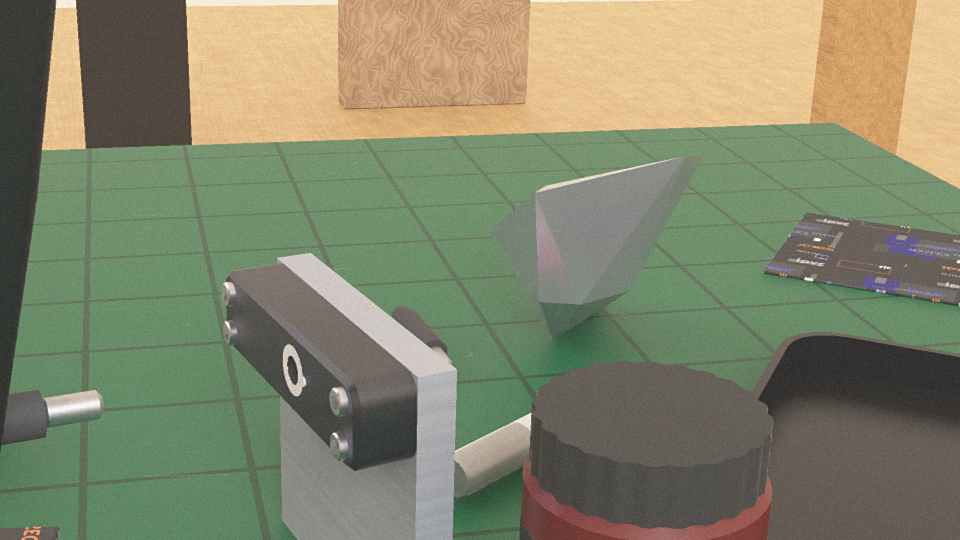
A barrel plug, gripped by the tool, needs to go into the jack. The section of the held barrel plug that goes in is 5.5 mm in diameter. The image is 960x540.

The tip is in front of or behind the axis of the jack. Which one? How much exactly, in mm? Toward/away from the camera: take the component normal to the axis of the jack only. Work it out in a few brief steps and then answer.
Tip at (101, 403), jack at (292, 370)
Gap along the axis ≈ 37.9 mm
Pushed straight in, it lands at (291, 368)
Its miss has a component of 1.4 px away from the viewer
Scale that way ≈ 1.69 px/mm
Offset = 1.4 / 1.69 = 0.8 mm
Answer: behind, 0.8 mm
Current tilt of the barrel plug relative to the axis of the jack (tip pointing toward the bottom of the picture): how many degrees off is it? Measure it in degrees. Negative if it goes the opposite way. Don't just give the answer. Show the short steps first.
Tip at (101, 403)
10 mm back along its center line: (46, 412)
If it were straight, that would be at (46, 413)
The difference has a component of 1.2 px toward the top of the picture
At about 5.45 px/mm, that's 1.2 / 5.45 = 0.2 mm
Its back end leans asin(0.2 / 10) = 1° that way, so its tip points toward the bottom of the picture
Answer: 1
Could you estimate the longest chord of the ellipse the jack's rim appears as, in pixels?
30 px
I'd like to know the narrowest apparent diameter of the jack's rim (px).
10 px
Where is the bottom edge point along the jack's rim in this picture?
(295, 385)
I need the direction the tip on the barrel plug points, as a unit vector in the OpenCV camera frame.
[0.88, -0.12, 0.46]
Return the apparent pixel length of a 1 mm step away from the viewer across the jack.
1.7
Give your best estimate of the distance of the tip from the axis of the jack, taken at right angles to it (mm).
0.9 mm
